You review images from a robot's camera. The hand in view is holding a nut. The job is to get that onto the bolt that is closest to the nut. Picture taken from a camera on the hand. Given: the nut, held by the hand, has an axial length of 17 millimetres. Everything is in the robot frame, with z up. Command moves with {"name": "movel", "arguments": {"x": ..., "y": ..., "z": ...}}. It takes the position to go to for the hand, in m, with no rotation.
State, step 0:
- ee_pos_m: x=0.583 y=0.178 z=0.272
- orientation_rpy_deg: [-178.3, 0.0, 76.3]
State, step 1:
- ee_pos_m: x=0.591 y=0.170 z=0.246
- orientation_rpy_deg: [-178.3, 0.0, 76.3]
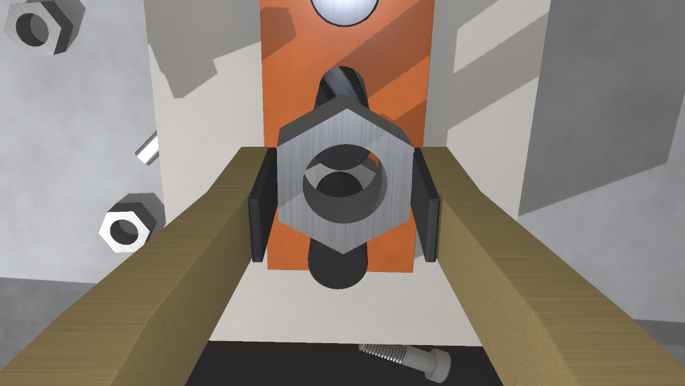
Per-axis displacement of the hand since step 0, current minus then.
x=0.008 y=-0.008 z=-0.026

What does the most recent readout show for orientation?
[-178.3, 0.0, 76.3]

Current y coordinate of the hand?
0.170 m
